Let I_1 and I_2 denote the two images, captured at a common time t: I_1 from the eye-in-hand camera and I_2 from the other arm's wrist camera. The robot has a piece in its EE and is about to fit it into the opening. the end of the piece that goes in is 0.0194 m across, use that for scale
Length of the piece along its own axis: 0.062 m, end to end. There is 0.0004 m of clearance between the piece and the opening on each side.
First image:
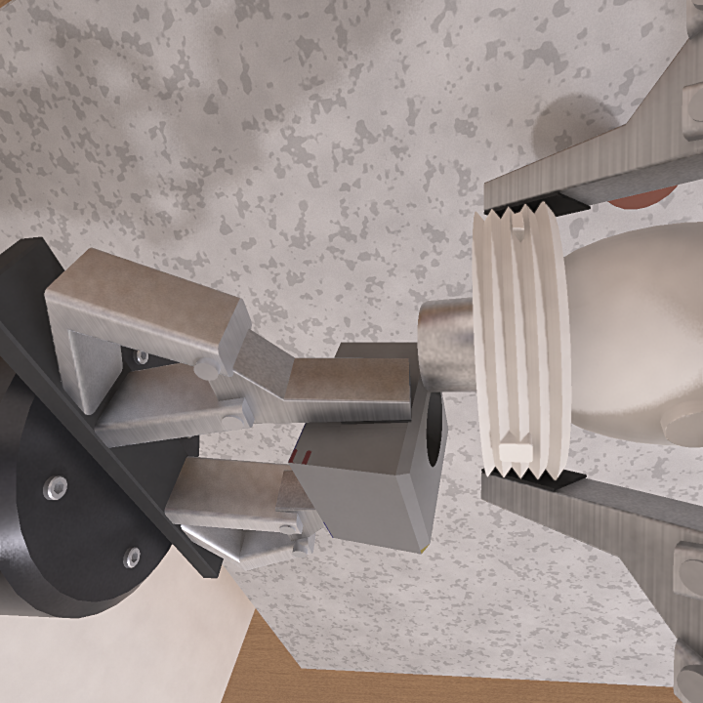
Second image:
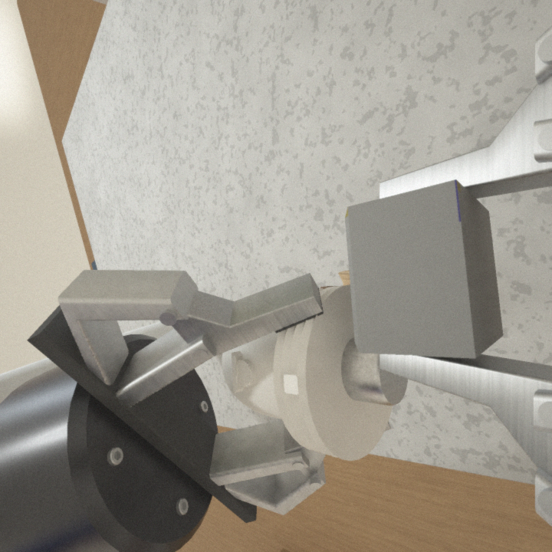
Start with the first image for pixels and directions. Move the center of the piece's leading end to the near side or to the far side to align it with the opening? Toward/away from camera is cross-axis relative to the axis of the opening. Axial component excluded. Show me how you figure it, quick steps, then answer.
The first image: leading end at (426, 346), opening at (435, 424)
The second image: leading end at (394, 370), opening at (386, 287)
Let g be the gap along the axis, d the offset away from the first image's camera, and s the offset downward in the first image
s ≈ -17.7 mm
In the first image it looks -2.6 mm out along the axis: 0.98 g + 0.19 d + 0.02 s = -2.6
In the second image it looks 24.0 mm across the axis (down is positive): -0.72 d - 0.69 s = 24.0
Solving: g = 0.9 mm, d = -16.4 mm
So: Far side
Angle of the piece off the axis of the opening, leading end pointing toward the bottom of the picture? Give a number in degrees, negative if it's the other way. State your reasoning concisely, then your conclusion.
Leading end at (426, 346)
30 mm back along its center line: (583, 339)
If it were straight, that would be at (584, 347)
The difference has a component of 8.8 px toward the top of the picture
At about 5.27 px/mm, that's 8.8 / 5.27 = 1.7 mm
Its rear end leans asin(1.7 / 30) = 3° that way, so its leading end points toward the bottom of the picture
So: 3
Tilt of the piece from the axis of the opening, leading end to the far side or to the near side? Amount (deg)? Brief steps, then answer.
If it were straight, the piece would be seen about 78° from end-on
It's seen about 80° from end-on
Its rear end leans 80 - 78 = 2° to the far side, so its leading end points to the near side
So: 2° to the near side
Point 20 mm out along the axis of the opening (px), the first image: (522, 431)
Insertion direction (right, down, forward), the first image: [-0.93, -0.01, 0.37]
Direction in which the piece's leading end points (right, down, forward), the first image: [-0.94, 0.04, 0.34]
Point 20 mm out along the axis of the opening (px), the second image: (326, 292)
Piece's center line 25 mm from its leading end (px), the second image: (323, 365)
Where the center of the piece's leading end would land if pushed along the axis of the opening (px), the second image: (397, 371)
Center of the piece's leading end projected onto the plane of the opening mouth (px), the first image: (422, 346)
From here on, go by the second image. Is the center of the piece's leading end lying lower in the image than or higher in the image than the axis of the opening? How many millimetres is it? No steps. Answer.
23.7 mm lower
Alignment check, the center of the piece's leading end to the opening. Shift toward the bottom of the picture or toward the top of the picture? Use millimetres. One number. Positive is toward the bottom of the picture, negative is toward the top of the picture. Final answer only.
-23.7
